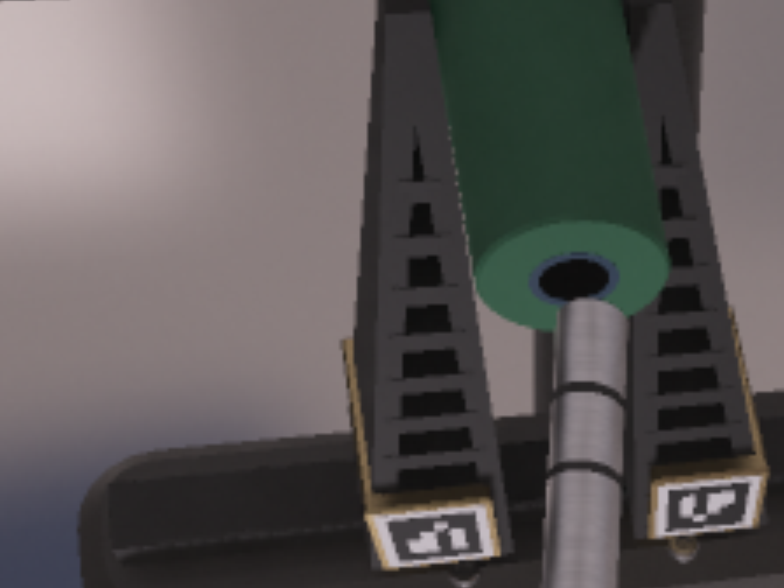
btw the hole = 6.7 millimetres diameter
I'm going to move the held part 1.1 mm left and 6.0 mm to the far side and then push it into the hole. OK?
No. Swing the held part's tail end 11 deg right and 5 deg to the far side, pivoting on its tip. Then make that move, and guide it straight in.
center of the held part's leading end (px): (592, 312)
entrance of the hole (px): (574, 279)
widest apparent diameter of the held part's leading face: 50 px
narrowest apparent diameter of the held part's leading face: 30 px
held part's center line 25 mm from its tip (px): (580, 569)
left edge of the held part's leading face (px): (567, 311)
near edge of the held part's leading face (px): (590, 296)
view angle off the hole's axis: 58 deg
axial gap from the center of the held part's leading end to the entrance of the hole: 7.1 mm
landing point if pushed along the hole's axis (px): (579, 240)
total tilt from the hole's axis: 12 deg
